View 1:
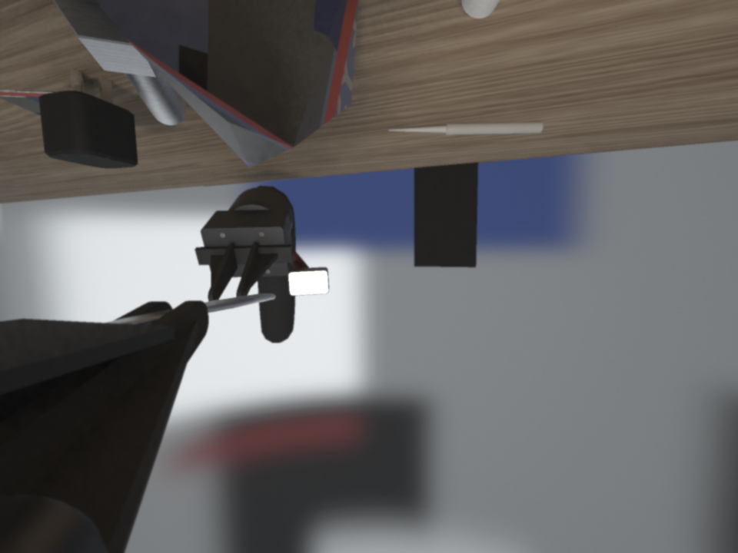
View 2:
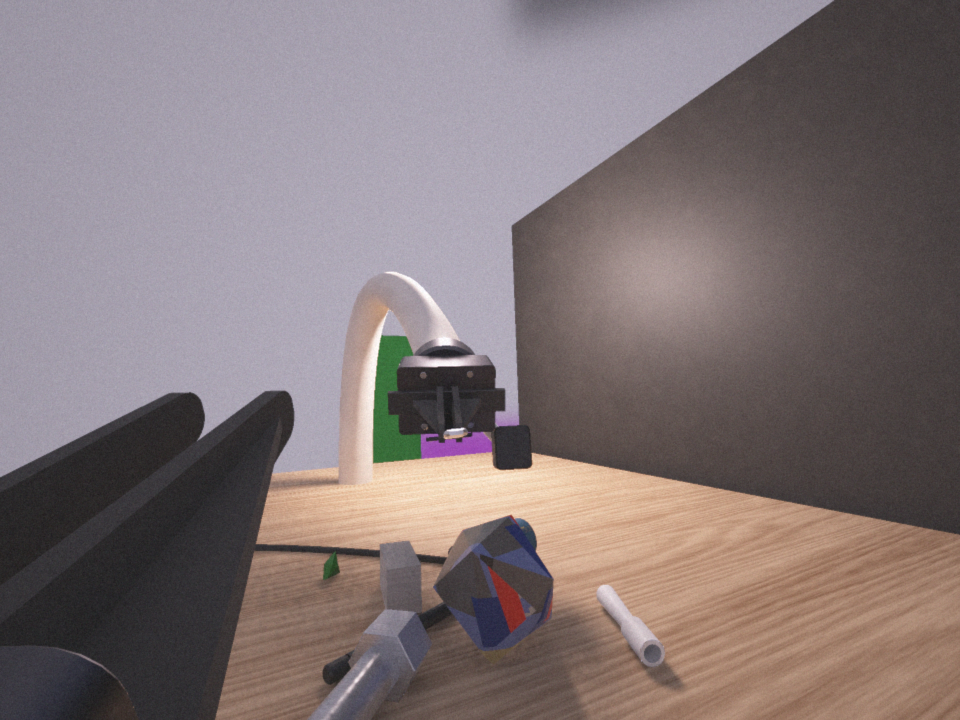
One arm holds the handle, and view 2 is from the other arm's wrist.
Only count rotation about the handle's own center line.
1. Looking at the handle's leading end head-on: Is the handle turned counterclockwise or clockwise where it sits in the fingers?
Counterclockwise

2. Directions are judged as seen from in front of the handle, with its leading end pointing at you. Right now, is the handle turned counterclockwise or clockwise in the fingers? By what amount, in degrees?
Counterclockwise, 4 degrees
